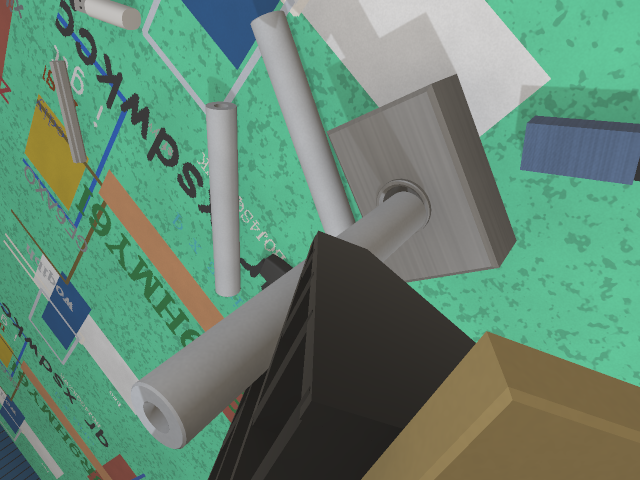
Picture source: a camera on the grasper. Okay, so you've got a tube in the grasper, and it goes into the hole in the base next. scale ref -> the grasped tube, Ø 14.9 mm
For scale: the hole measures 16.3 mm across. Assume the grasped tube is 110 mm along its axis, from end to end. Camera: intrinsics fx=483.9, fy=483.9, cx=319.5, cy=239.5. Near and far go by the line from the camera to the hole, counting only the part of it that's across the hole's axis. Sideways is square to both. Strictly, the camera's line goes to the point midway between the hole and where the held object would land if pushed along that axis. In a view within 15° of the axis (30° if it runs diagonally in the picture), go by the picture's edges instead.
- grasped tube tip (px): (406, 211)
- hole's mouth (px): (401, 208)
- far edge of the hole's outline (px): (387, 220)
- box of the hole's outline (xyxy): [381, 187, 422, 228]
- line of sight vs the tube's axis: 33°
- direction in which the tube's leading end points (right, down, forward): [0.55, -0.39, 0.74]
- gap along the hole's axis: 5 mm
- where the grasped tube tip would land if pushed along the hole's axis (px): (411, 207)
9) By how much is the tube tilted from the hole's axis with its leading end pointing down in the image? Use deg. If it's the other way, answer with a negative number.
0
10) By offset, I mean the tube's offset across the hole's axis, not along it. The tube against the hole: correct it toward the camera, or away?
away
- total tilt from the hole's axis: 0°
